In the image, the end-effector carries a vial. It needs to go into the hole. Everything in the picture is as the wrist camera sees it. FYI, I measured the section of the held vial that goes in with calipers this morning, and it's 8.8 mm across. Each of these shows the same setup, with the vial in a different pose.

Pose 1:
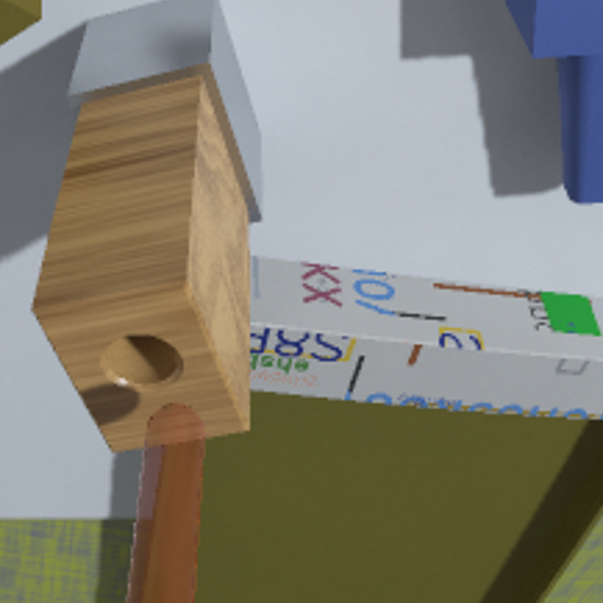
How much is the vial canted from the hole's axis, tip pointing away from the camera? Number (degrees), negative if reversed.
+0.3

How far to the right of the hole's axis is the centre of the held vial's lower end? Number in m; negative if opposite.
+0.006

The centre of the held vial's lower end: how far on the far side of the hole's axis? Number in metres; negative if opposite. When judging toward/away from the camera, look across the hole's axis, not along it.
+0.001

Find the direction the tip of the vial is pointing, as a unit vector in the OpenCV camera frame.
[0.00, -0.54, 0.84]

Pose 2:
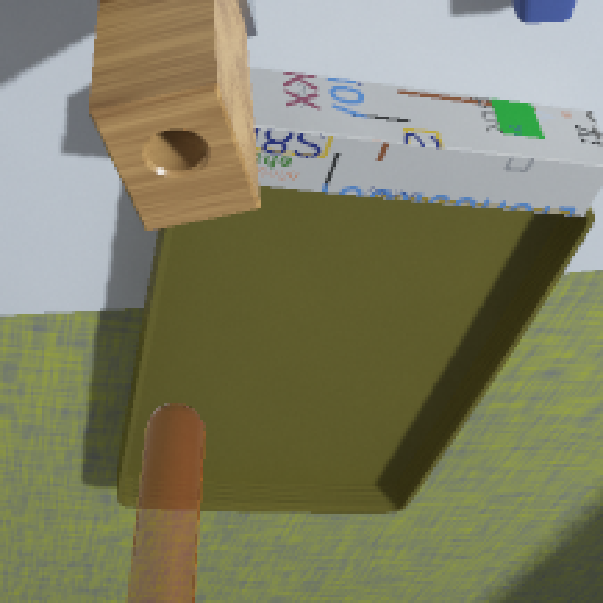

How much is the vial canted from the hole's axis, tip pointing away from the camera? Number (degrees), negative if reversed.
+10.8

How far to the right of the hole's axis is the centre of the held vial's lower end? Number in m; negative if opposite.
0.000

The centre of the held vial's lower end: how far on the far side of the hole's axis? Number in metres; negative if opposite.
-0.004

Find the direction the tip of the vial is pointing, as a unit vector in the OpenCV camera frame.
[0.00, -0.54, 0.84]

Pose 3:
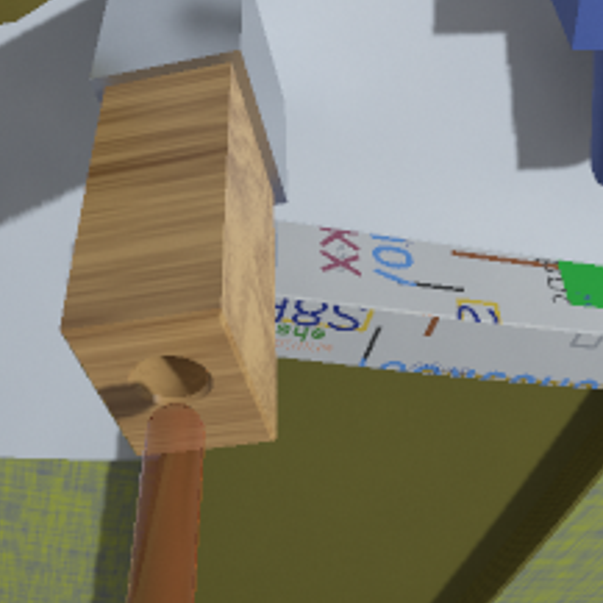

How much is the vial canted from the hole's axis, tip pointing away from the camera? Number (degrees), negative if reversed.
+6.9

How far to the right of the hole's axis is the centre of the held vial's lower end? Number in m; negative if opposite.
+0.001

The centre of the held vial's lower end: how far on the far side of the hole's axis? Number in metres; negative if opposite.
+0.001

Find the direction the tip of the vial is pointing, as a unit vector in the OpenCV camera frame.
[0.00, -0.54, 0.84]

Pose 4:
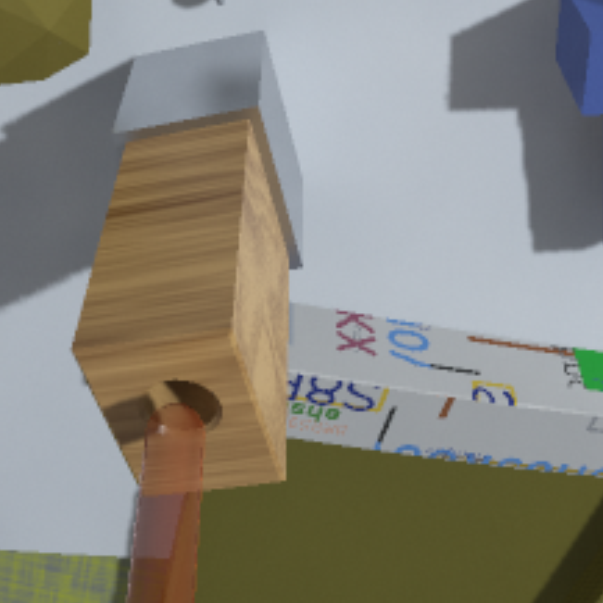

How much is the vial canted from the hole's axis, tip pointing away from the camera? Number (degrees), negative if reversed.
-1.6

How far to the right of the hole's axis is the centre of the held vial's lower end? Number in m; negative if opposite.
0.000

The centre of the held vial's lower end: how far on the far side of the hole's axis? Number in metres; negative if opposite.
-0.002

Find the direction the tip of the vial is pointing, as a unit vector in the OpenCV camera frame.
[0.00, -0.54, 0.84]

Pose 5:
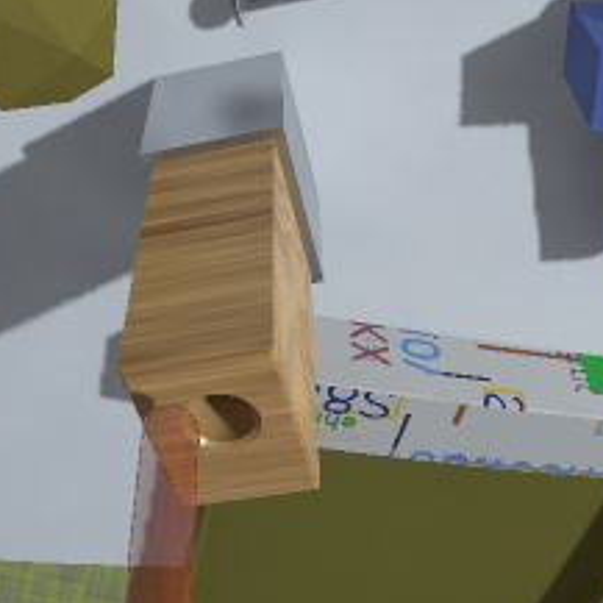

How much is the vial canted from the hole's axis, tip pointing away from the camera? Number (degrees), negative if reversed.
-1.9

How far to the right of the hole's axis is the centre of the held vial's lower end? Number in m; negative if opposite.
-0.008

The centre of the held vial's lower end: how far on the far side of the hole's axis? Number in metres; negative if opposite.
-0.007

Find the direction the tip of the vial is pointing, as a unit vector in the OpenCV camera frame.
[-0.01, -0.54, 0.84]

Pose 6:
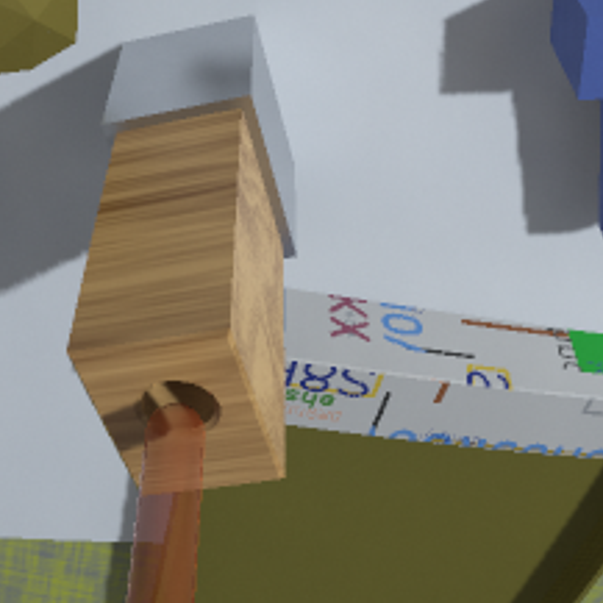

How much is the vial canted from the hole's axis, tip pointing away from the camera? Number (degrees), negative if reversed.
0.0

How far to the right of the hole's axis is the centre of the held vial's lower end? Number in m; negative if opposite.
0.000

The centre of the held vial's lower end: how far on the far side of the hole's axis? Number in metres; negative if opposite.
0.000

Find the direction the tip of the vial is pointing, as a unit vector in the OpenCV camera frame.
[0.00, -0.54, 0.84]

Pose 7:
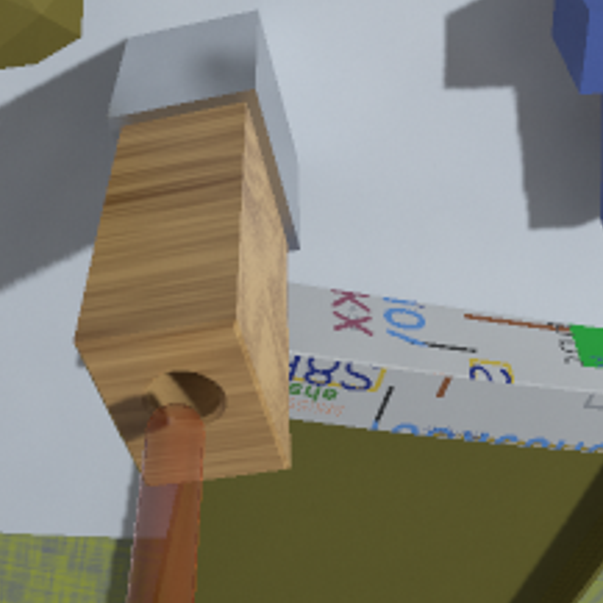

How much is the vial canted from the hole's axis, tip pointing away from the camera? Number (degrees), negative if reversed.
0.0

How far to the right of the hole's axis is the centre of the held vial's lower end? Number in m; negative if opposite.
-0.001

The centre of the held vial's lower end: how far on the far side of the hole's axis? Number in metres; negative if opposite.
0.000

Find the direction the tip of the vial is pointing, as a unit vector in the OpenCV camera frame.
[0.00, -0.54, 0.84]

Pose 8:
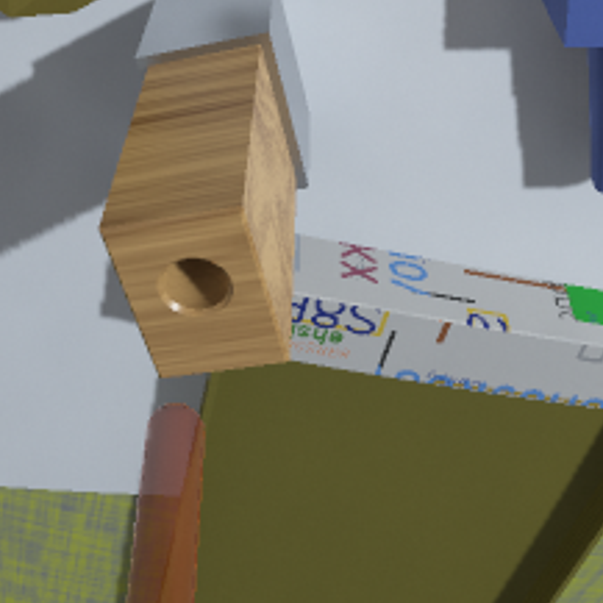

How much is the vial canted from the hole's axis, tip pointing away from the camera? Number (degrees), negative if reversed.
-1.6

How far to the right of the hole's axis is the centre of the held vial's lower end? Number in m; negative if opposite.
0.000

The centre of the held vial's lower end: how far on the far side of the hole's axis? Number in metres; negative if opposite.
+0.002

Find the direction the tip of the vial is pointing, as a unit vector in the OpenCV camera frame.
[0.00, -0.54, 0.84]
